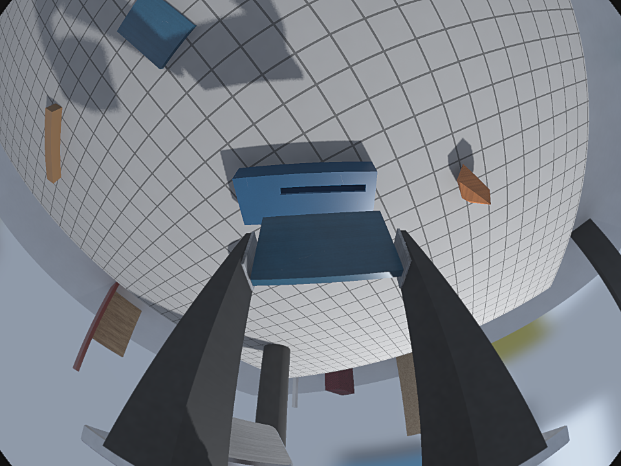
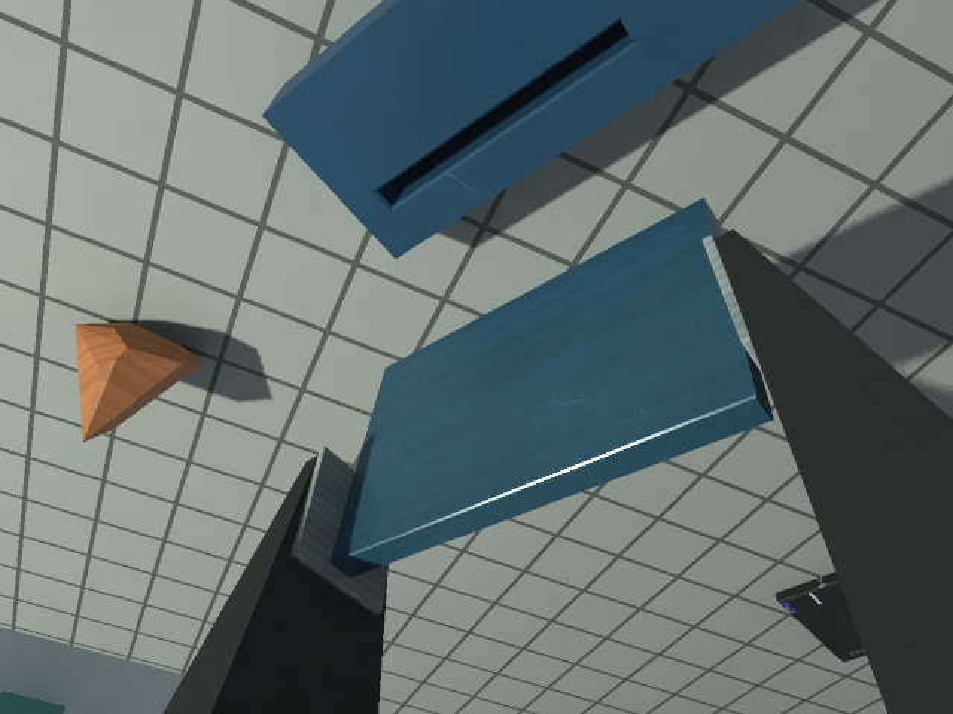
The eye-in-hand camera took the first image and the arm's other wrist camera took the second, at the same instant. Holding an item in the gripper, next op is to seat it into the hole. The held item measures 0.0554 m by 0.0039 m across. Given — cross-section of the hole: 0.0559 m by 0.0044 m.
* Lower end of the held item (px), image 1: (321, 216)
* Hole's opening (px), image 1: (322, 189)
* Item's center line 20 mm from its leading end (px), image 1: (325, 246)
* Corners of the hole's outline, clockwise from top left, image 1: (279, 188), (365, 185), (364, 191), (280, 194)
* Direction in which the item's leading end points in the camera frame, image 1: [-0.02, -0.65, 0.76]
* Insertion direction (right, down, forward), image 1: [0.01, -0.64, 0.77]
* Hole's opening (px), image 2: (495, 123)
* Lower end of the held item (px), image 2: (533, 300)
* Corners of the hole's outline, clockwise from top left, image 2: (377, 192), (620, 21), (633, 43), (391, 208)
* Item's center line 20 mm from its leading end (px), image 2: (527, 394)
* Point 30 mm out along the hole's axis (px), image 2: (487, 200)
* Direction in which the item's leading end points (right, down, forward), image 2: [0.10, -0.65, 0.75]
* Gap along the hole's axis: 45.4 mm
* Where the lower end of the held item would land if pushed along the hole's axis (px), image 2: (534, 163)
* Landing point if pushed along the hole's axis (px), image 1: (319, 174)

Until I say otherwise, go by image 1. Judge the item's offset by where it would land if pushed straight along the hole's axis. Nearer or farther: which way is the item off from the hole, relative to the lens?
Nearer

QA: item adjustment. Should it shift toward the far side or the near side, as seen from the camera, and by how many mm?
Far side, 11.0 mm

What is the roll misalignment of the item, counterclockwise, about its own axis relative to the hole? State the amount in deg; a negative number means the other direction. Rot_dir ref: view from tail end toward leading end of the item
0

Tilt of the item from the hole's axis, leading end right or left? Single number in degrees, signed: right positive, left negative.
-2

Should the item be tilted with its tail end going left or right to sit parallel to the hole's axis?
Left

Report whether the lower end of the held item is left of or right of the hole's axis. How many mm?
1.3 mm left

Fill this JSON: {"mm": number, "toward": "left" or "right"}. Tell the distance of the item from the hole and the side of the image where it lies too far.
{"mm": 1.3, "toward": "left"}
